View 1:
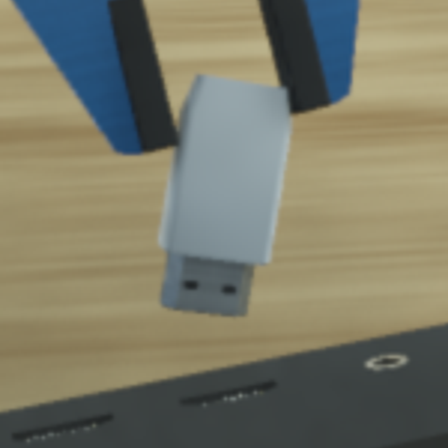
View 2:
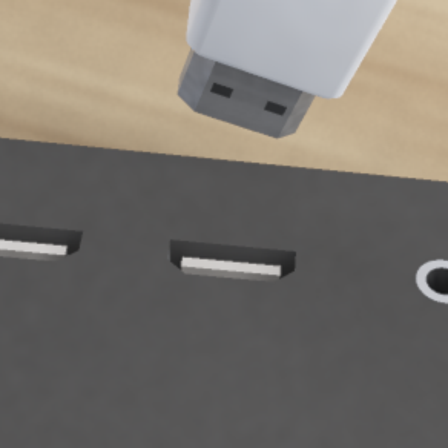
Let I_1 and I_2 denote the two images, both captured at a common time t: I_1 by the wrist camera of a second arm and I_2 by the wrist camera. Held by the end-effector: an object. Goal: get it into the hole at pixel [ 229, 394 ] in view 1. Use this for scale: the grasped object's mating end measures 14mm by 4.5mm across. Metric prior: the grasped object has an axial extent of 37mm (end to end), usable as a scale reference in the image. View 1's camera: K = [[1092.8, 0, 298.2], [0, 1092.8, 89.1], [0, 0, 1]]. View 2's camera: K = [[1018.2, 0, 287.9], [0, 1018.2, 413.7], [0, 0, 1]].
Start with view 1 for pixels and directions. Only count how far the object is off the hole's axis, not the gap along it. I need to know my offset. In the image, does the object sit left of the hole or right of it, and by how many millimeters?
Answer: Left of it, 2.0 mm
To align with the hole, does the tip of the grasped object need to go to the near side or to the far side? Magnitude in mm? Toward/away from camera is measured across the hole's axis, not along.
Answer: near side, 12.7 mm
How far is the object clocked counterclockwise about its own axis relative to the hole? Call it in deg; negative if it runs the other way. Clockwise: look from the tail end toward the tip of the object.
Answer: 2.0
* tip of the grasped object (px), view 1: (203, 311)
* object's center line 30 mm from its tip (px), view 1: (234, 125)
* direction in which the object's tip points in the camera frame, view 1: [-0.16, 0.99, -0.01]
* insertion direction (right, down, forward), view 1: [0.15, 0.99, 0.00]
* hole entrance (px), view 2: (231, 261)
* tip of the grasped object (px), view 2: (236, 112)
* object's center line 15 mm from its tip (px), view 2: (286, 7)
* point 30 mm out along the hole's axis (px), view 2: (243, 29)
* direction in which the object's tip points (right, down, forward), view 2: [-0.38, 0.47, 0.80]
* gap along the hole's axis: 10.4 mm
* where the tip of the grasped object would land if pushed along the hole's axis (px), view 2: (233, 182)
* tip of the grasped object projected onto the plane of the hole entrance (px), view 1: (213, 375)
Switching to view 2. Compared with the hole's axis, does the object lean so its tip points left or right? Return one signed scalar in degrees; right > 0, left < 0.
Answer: -17.4
